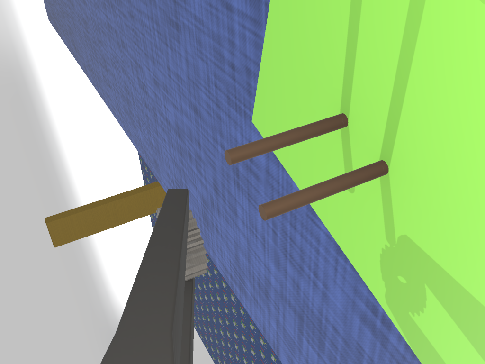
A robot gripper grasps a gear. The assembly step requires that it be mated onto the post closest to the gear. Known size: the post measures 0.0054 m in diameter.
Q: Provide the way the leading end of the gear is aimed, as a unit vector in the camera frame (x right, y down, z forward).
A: [0.89, -0.28, 0.35]

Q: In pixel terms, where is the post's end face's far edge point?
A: (259, 213)

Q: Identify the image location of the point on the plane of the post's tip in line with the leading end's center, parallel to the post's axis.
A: (267, 209)

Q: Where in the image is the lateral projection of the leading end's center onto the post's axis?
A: (189, 240)

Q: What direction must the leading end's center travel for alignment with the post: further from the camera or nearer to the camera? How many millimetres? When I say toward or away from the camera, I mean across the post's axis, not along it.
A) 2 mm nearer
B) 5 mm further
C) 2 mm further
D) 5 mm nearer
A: B

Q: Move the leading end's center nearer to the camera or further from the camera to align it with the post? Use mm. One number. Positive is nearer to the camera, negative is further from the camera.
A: -5

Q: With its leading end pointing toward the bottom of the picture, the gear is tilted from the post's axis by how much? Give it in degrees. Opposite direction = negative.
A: 1

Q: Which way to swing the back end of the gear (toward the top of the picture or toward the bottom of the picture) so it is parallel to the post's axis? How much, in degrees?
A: 1 degree down

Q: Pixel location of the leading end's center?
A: (192, 237)

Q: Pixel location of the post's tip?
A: (262, 212)

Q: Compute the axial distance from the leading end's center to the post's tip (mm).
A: 25
